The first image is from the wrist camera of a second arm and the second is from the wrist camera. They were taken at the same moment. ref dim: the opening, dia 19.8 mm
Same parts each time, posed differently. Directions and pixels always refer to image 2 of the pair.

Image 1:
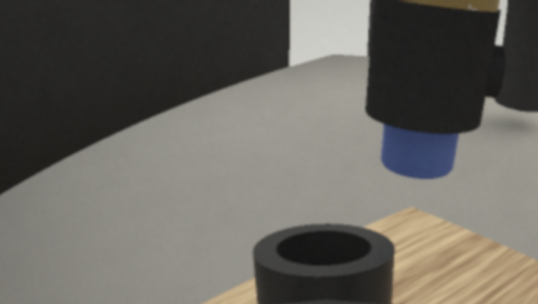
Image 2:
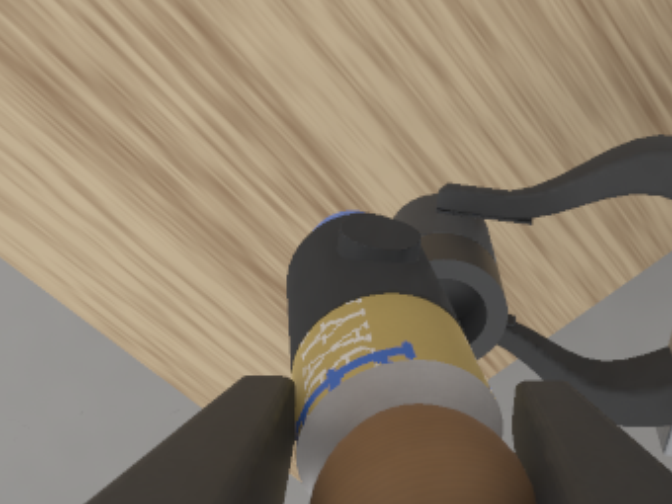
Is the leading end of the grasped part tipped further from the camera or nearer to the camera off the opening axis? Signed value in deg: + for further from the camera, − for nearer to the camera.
1
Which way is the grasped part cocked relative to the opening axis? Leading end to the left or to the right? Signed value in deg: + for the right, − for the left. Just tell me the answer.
-12
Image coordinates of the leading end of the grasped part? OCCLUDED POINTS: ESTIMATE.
[350, 250]

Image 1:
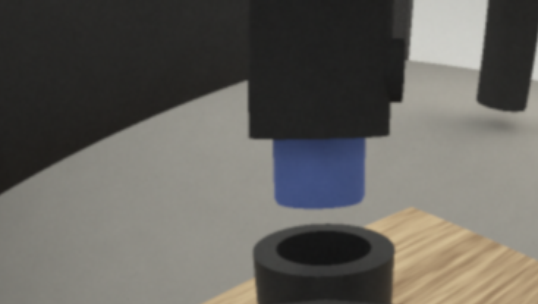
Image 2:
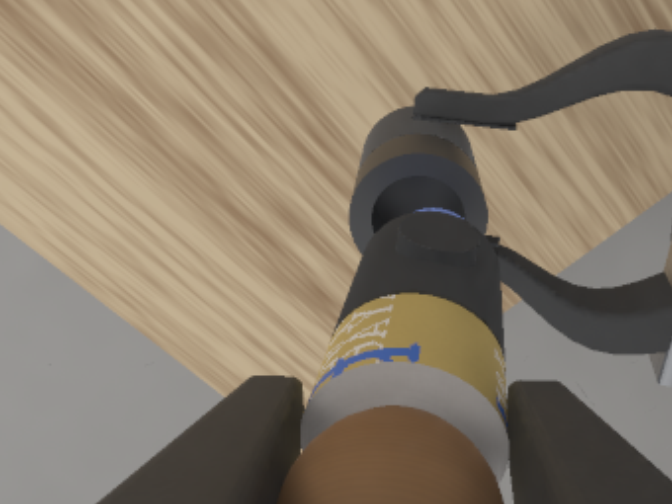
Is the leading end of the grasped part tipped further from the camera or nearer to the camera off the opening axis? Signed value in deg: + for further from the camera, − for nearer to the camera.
0
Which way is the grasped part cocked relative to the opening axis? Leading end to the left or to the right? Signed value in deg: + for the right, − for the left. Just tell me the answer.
6
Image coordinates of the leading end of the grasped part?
[434, 247]

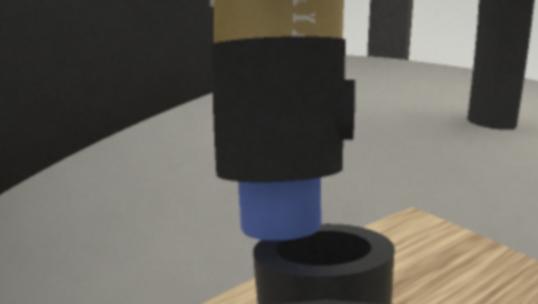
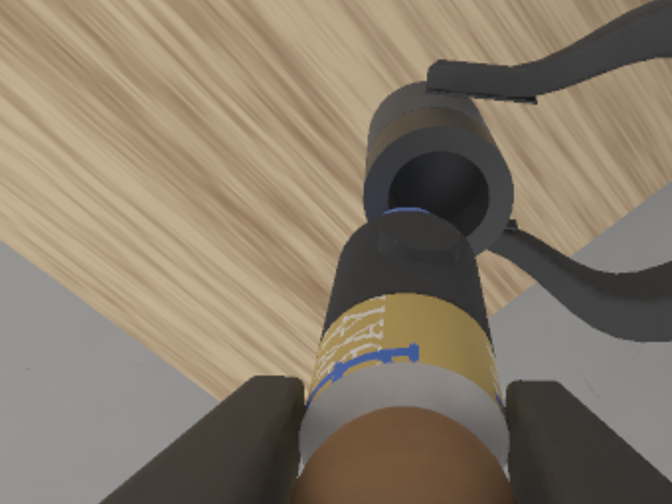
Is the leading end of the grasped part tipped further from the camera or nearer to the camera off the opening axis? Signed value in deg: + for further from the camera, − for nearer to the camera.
0
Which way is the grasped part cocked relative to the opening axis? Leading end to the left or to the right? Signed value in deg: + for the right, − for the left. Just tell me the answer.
2
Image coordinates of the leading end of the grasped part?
[407, 246]

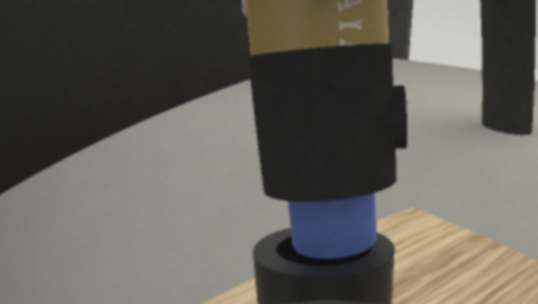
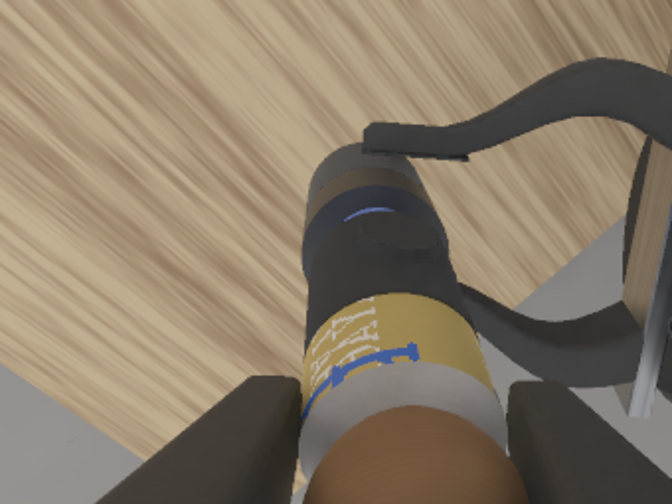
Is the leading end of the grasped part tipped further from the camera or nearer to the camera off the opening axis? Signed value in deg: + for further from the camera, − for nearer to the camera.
-5
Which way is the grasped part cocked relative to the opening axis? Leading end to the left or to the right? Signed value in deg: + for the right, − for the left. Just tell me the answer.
1
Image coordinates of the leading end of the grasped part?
[376, 246]
